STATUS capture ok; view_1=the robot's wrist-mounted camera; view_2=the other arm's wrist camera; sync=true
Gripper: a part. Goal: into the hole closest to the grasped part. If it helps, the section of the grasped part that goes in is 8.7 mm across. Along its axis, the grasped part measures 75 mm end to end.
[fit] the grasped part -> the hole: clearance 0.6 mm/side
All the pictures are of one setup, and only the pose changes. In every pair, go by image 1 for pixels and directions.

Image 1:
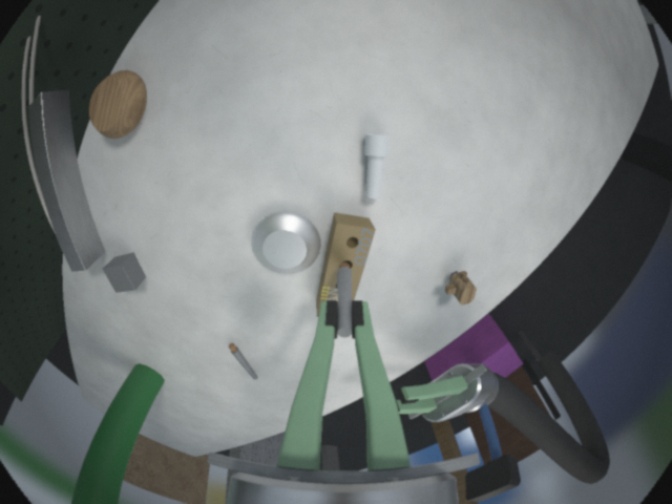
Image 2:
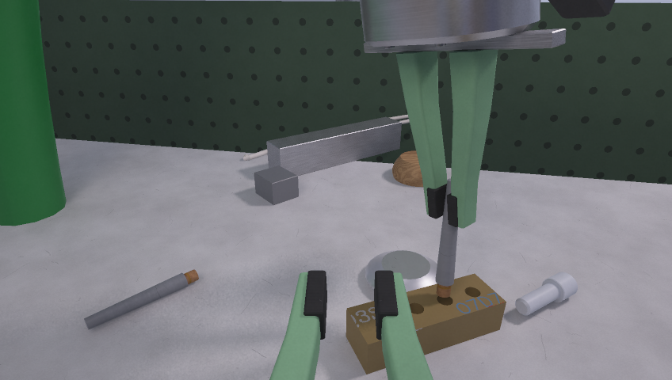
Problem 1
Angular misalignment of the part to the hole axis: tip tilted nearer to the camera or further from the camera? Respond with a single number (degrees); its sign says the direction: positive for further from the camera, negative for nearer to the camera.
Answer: +6.1
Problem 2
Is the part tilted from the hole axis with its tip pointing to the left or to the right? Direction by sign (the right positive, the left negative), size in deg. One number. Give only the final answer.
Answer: +5.7
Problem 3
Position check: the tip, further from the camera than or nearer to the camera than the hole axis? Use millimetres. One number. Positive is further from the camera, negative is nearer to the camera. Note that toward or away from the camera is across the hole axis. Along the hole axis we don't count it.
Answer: -0.6
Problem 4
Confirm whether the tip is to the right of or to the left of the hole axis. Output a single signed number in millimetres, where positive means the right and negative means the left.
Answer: -2.1
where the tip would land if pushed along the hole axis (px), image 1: (344, 265)

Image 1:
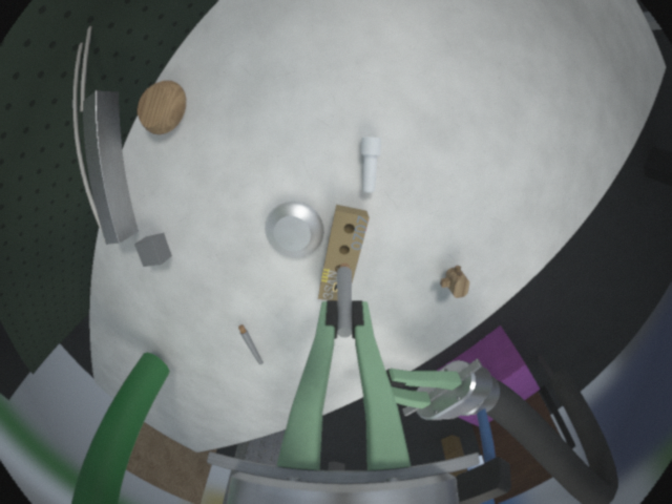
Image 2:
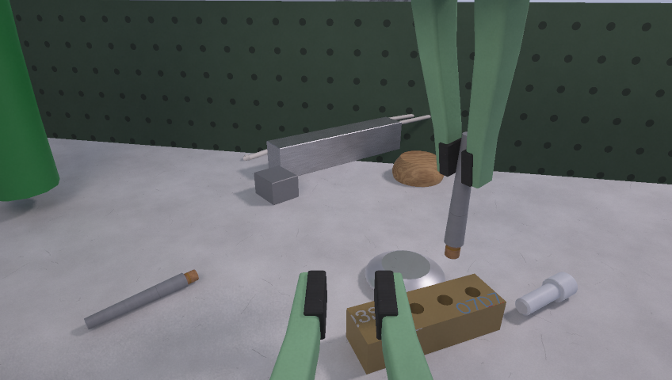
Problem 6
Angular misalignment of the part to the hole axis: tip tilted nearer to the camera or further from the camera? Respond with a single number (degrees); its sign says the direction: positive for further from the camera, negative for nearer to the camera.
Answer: 0.0
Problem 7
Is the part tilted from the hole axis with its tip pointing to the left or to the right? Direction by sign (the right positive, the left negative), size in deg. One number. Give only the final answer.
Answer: 0.0
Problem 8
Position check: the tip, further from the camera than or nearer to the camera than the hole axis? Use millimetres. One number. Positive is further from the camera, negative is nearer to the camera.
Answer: 0.0
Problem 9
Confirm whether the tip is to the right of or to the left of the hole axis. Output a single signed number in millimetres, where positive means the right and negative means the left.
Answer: 0.0
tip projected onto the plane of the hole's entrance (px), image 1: (344, 249)

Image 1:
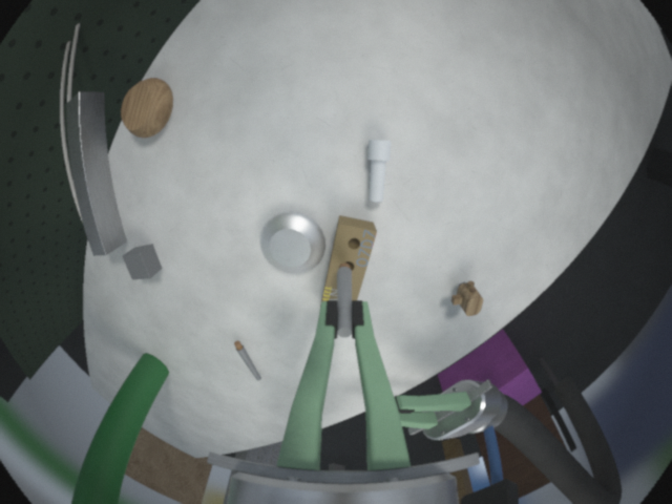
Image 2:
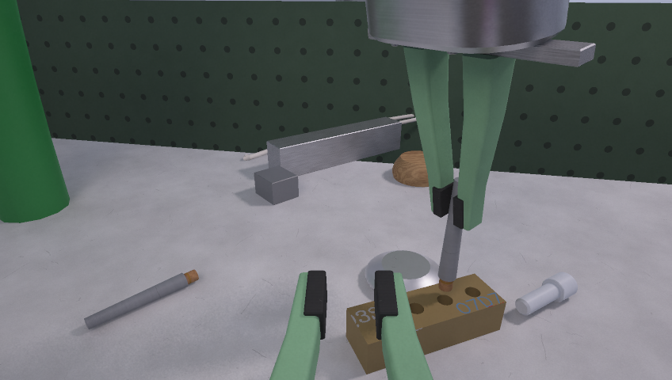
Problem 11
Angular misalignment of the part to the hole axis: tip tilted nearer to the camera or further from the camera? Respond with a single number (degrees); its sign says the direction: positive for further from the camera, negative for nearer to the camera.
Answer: 0.0
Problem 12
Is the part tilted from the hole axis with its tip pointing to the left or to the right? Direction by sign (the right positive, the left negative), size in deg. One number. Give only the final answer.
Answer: 0.0
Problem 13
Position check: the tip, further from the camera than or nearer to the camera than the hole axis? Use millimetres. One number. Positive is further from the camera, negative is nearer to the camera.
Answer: -2.9
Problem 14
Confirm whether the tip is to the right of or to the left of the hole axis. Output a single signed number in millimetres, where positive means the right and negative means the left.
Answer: -3.3
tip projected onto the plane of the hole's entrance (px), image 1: (344, 263)

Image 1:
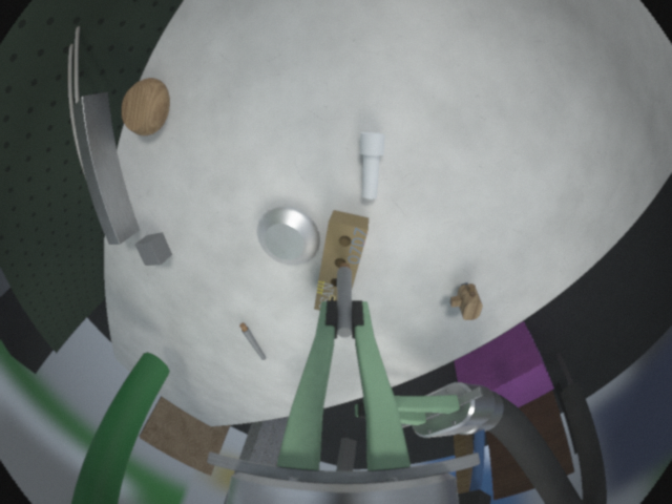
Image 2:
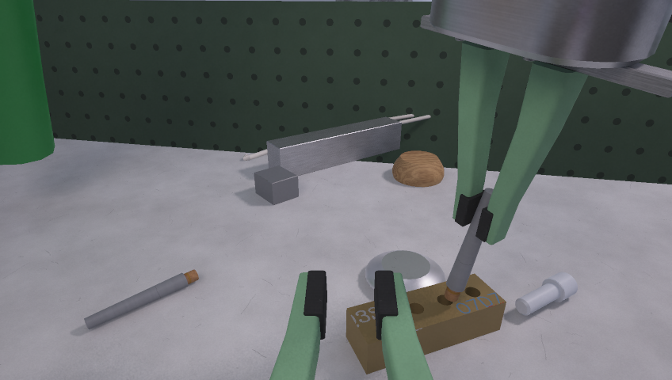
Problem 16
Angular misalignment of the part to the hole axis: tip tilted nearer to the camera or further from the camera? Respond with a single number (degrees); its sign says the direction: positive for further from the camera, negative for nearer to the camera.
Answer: +7.5
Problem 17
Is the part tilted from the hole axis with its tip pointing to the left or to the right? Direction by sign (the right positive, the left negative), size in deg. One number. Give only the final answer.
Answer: -5.6
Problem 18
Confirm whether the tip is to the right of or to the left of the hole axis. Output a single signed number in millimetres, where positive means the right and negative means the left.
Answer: +4.2
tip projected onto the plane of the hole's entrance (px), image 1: (345, 263)

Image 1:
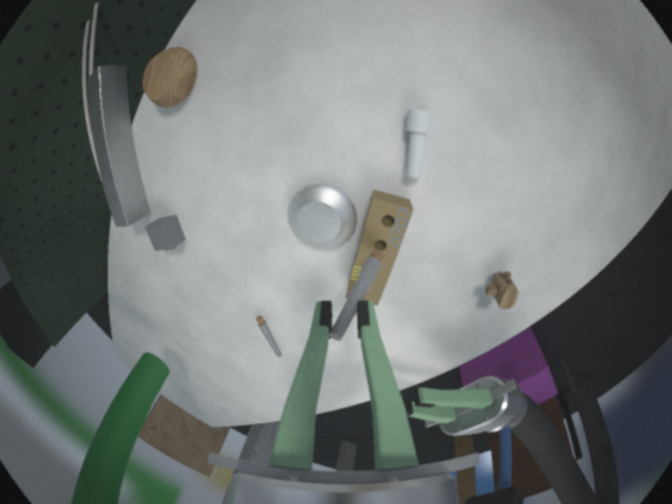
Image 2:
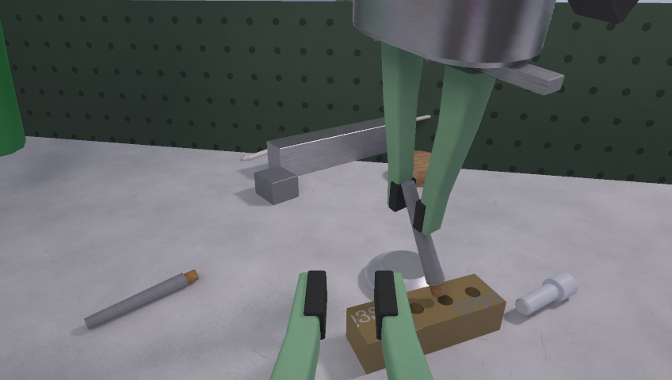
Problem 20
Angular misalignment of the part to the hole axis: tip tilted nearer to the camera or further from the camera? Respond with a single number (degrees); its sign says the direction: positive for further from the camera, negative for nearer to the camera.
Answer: -10.7
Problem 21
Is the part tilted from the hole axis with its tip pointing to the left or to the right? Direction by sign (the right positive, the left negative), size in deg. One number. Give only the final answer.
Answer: +16.7
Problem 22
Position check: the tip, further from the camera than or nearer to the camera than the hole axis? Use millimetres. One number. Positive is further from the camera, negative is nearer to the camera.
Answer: +4.7
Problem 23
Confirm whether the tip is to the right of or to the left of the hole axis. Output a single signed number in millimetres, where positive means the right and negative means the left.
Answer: -2.0
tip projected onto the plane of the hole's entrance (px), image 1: (377, 250)

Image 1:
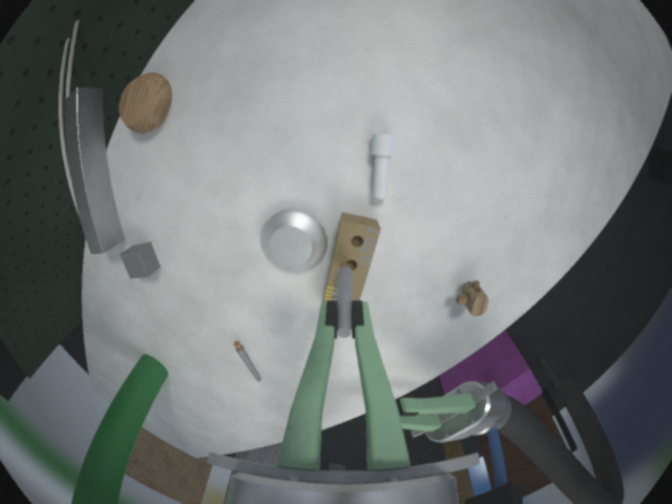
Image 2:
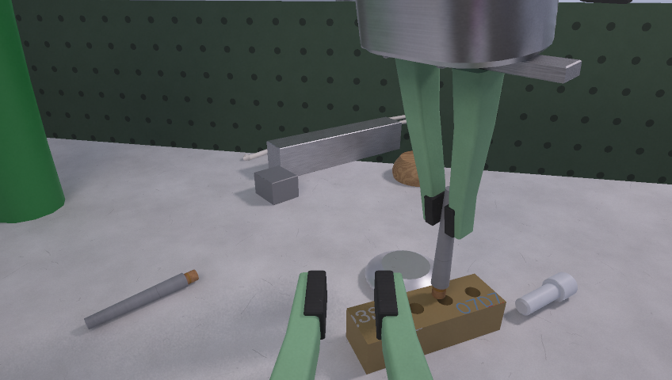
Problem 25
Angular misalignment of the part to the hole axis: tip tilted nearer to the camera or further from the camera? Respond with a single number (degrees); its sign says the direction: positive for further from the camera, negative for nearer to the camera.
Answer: -0.2
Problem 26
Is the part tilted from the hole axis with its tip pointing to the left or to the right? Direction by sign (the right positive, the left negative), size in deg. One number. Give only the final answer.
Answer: +0.4
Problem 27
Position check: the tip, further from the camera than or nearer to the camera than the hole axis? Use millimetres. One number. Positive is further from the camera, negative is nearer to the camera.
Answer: +1.0
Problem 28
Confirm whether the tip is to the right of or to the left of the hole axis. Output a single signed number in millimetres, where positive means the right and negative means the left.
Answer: -4.8
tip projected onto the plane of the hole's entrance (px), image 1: (345, 266)
